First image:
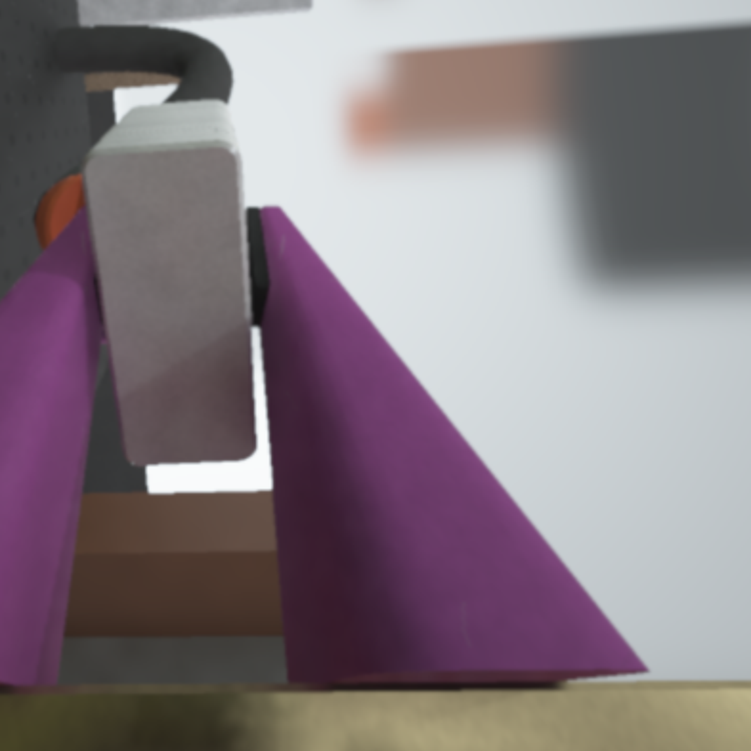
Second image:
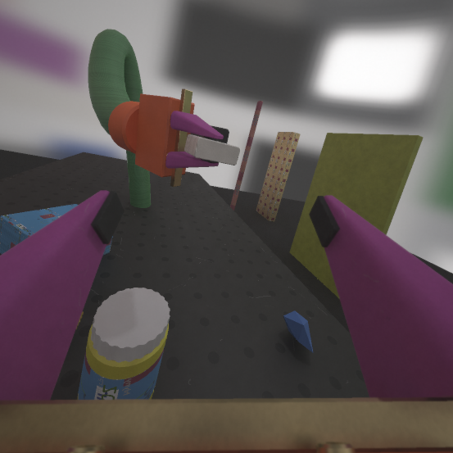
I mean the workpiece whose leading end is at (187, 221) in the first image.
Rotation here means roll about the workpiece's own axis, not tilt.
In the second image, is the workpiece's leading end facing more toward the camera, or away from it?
Toward
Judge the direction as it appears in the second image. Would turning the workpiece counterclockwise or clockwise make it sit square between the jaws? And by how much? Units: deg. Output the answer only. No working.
Counterclockwise, 6 degrees
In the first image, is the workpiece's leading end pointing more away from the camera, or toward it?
Away
